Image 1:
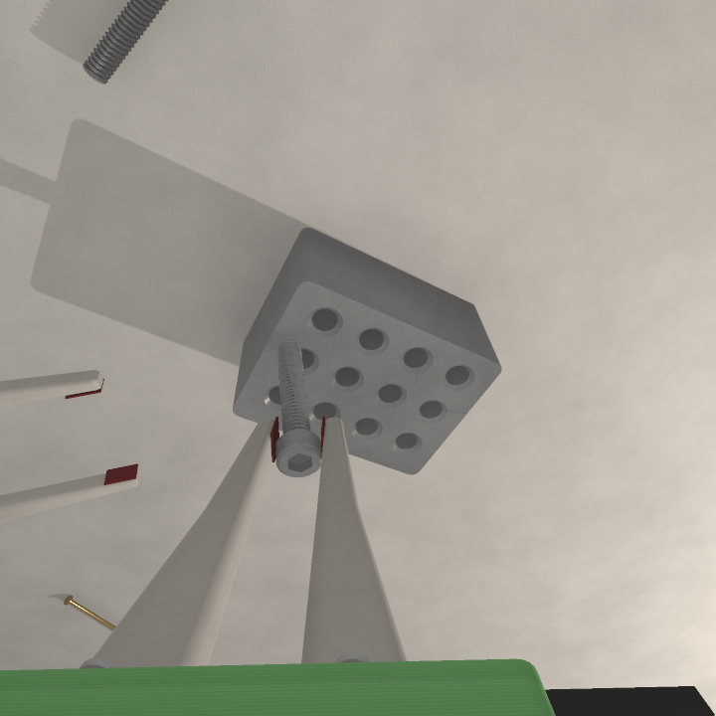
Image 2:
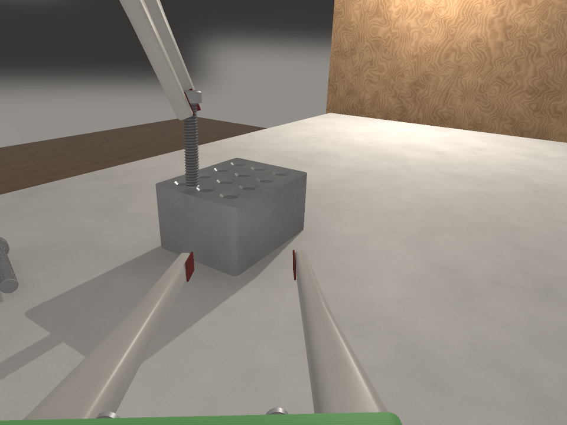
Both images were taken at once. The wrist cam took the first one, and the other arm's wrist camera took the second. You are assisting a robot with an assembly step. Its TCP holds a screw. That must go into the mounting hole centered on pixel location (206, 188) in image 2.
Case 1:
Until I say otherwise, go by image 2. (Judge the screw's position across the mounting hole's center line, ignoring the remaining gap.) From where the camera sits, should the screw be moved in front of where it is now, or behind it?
behind
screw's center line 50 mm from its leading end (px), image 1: (297, 431)
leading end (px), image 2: (192, 186)
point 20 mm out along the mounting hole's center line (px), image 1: (301, 391)
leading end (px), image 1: (289, 349)
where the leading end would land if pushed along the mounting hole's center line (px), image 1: (289, 345)
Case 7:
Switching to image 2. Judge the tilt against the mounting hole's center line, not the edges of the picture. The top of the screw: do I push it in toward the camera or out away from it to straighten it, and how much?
In toward the camera, 5 degrees
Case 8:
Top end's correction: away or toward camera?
toward
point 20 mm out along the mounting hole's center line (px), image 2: (205, 161)
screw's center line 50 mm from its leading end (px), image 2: (190, 114)
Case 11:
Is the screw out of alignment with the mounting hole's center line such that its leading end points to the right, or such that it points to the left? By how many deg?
left, 1°
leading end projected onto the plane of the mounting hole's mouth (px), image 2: (192, 190)
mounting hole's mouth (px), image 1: (301, 362)
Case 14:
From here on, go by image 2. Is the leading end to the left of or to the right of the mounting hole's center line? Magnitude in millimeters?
left, 9.5 mm
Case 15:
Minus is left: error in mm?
-9.5 mm
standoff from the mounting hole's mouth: 2.8 mm
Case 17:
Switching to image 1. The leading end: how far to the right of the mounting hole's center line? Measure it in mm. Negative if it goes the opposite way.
-5.4
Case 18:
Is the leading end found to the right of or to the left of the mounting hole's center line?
left
